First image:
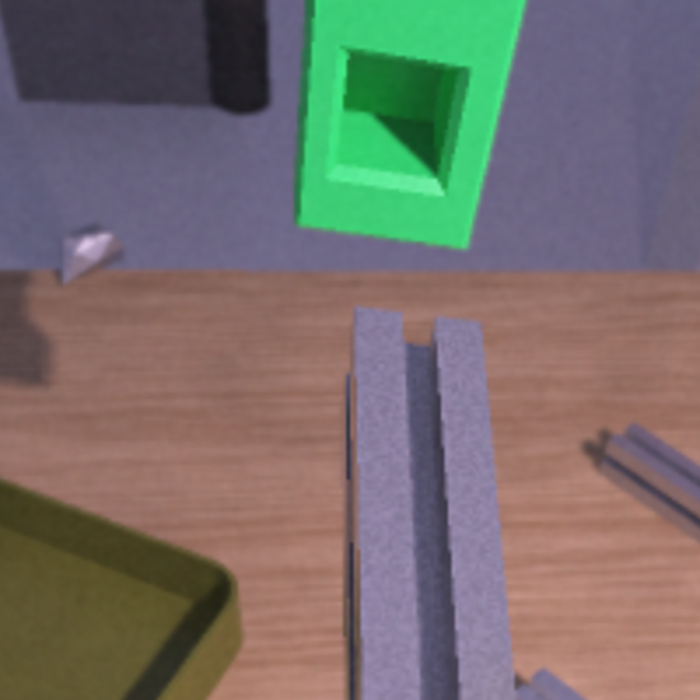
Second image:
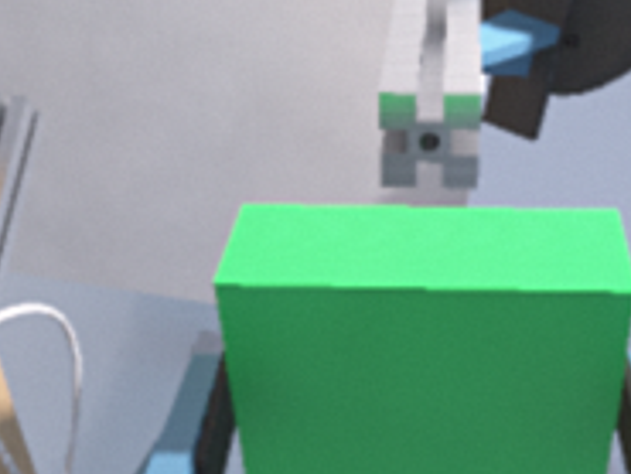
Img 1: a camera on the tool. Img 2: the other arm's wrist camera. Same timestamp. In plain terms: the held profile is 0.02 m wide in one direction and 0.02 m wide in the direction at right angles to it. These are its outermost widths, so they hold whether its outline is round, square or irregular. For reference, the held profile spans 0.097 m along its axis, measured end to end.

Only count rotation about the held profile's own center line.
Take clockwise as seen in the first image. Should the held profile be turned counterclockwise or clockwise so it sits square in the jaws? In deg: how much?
11 deg counterclockwise
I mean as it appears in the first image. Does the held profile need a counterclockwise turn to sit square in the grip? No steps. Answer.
yes
